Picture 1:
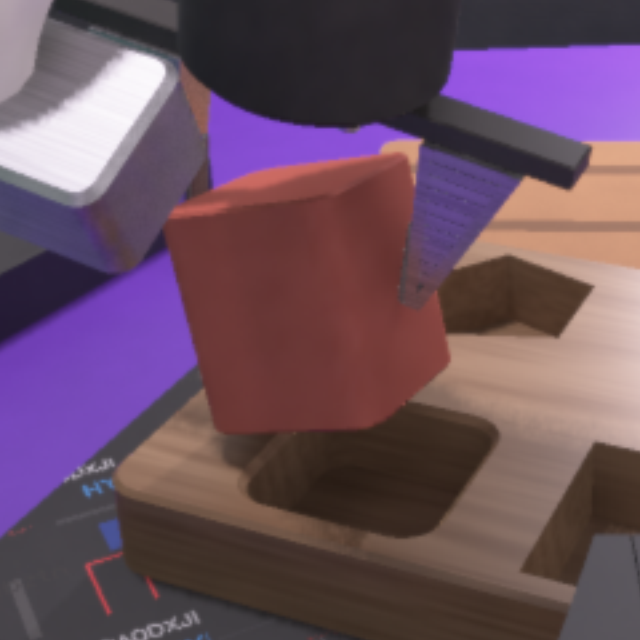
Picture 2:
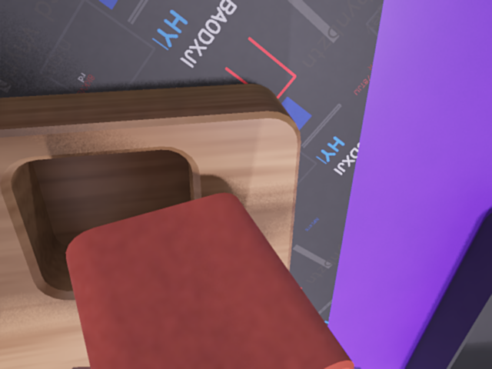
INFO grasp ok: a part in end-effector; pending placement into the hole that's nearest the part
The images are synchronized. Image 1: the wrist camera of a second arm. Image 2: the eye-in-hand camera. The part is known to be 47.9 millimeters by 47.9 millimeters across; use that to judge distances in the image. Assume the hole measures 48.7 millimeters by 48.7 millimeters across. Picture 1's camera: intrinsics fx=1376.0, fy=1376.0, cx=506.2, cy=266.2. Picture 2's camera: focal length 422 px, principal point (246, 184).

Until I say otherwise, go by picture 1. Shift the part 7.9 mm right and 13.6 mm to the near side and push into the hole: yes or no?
No. Swing the part's back end 9.6° right and 14.3° to the near side, pivoting on its leading end. Then make that move, and guide it straight in.
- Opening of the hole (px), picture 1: (372, 457)
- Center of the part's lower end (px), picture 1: (336, 395)
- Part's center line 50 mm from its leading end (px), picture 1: (290, 200)
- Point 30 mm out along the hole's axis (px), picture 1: (367, 350)
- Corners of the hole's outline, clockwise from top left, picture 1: (329, 387), (502, 426), (422, 539), (232, 491)
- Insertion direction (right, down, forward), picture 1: [-0.01, 0.89, 0.46]
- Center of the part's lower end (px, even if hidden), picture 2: (163, 267)
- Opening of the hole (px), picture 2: (114, 230)
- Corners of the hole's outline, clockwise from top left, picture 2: (0, 166), (191, 150), (200, 278), (46, 299)
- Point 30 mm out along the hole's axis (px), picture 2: (106, 307)
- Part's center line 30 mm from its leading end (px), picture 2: (201, 355)
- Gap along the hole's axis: 9.7 mm
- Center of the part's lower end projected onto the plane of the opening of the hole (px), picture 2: (162, 245)
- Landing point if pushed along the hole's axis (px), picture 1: (338, 428)

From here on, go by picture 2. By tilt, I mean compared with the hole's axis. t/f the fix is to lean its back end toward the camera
true

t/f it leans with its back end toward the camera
false
